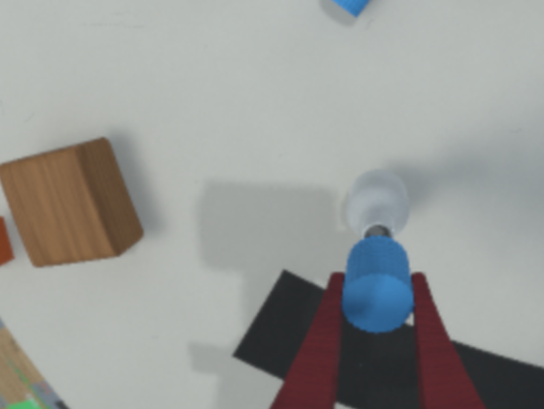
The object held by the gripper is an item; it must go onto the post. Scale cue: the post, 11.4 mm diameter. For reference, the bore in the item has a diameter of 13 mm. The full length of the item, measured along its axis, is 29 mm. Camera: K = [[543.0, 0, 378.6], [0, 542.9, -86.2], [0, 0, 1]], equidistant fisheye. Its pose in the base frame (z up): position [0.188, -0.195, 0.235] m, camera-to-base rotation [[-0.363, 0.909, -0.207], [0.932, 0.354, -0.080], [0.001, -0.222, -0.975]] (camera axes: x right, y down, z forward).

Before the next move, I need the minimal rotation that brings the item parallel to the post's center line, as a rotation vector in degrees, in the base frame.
[0, 0, 0]

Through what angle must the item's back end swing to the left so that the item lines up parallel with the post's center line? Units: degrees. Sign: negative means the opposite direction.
0.0

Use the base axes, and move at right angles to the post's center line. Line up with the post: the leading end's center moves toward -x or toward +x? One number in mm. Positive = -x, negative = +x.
+0.6

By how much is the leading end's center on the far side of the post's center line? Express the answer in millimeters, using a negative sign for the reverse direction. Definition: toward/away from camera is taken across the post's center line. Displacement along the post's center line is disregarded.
+0.7
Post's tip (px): (377, 236)
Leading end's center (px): (377, 261)
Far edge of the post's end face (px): (377, 251)
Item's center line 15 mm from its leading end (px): (377, 282)
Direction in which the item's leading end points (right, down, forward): [0.00, 0.22, 0.98]
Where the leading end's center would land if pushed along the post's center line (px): (377, 238)
